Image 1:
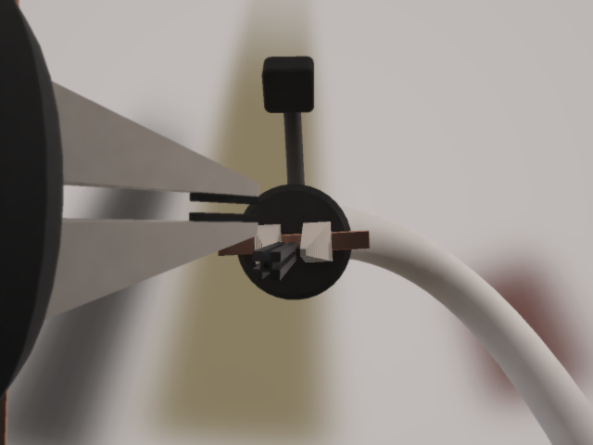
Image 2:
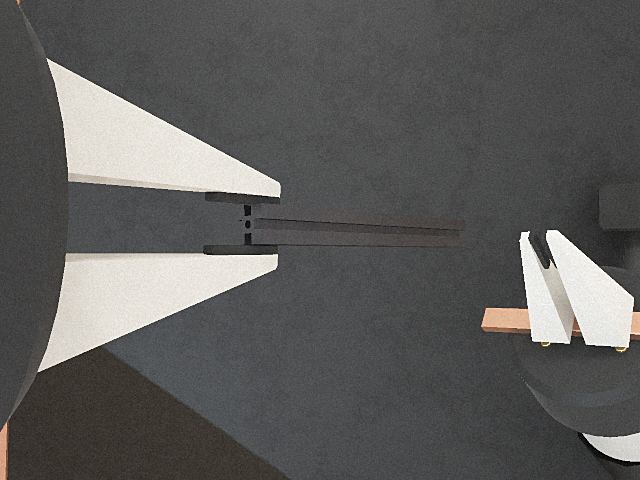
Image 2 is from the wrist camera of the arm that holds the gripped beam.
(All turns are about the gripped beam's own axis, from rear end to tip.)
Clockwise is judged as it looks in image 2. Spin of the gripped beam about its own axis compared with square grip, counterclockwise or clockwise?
counterclockwise
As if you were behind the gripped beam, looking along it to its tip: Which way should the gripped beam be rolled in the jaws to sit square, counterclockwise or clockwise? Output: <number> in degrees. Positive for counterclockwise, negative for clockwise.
-5
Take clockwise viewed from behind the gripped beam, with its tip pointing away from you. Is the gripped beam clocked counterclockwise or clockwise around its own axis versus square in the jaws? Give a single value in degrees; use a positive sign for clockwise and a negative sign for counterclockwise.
-5
